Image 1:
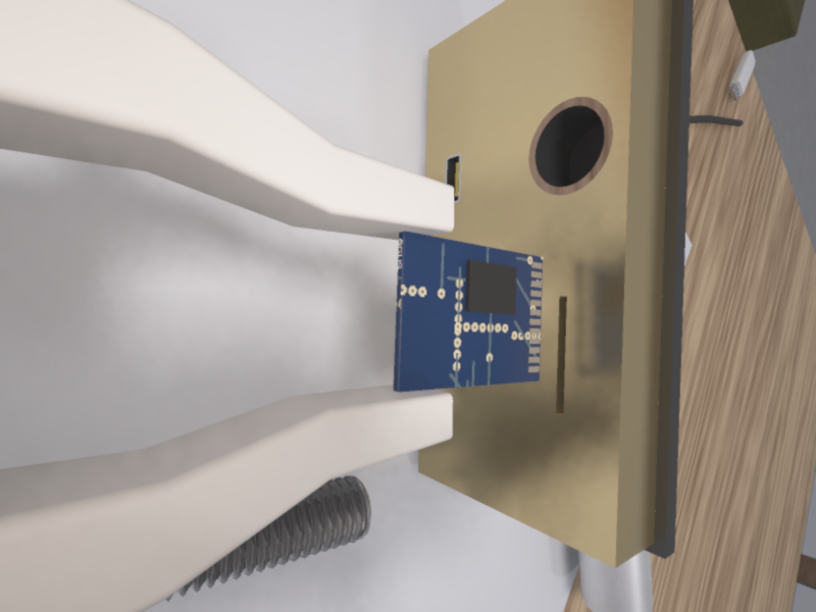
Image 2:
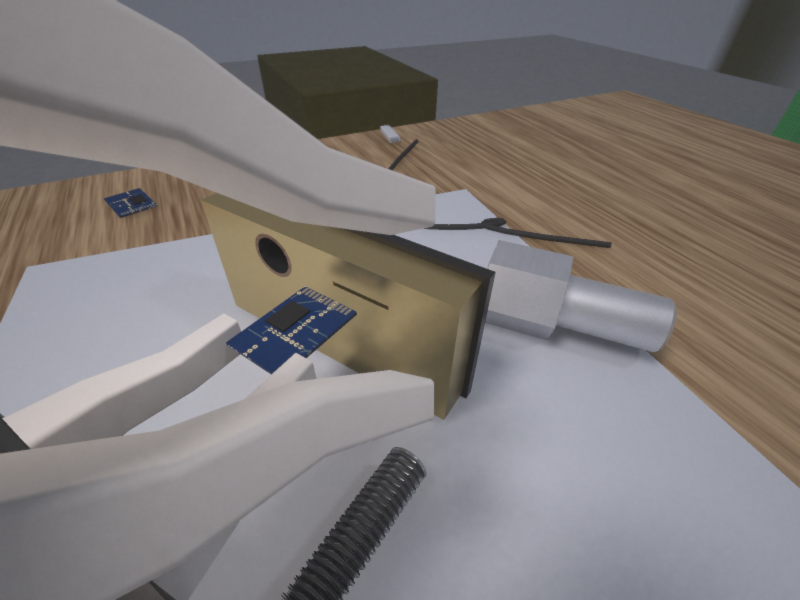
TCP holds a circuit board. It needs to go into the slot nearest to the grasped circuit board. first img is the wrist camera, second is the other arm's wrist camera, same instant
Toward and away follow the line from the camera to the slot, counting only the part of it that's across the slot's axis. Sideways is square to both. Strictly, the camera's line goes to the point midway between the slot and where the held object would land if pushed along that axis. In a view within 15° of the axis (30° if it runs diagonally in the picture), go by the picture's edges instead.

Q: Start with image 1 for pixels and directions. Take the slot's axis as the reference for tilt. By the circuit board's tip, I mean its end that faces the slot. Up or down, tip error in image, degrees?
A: Down 2.1°

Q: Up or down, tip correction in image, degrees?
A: Up 2.1°

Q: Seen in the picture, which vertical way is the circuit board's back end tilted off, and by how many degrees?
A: Up, 2.1°

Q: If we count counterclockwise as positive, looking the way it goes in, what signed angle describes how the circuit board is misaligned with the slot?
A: 1.6°

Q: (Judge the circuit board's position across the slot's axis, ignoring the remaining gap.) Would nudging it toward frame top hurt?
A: Yes

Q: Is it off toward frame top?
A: Yes

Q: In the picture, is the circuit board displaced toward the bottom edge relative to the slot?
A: No
